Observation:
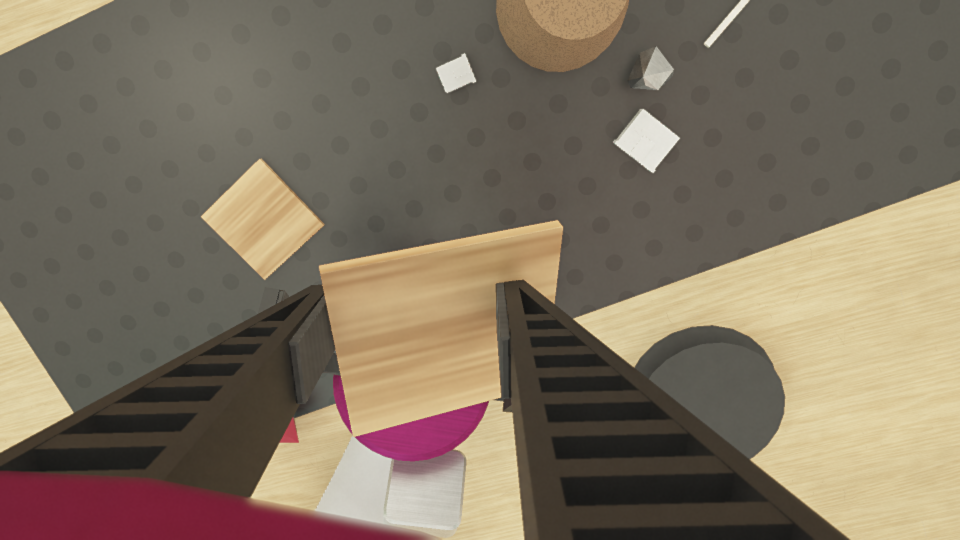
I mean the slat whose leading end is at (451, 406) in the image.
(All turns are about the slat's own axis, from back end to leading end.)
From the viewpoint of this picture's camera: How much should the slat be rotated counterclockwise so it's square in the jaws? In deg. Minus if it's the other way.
-18
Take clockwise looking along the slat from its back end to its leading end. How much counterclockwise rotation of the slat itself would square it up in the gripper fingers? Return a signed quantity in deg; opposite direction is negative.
-18
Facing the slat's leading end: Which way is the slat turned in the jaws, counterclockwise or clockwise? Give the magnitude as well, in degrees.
Clockwise, 18 degrees
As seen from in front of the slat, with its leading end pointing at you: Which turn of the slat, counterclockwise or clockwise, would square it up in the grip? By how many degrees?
Counterclockwise, 18 degrees
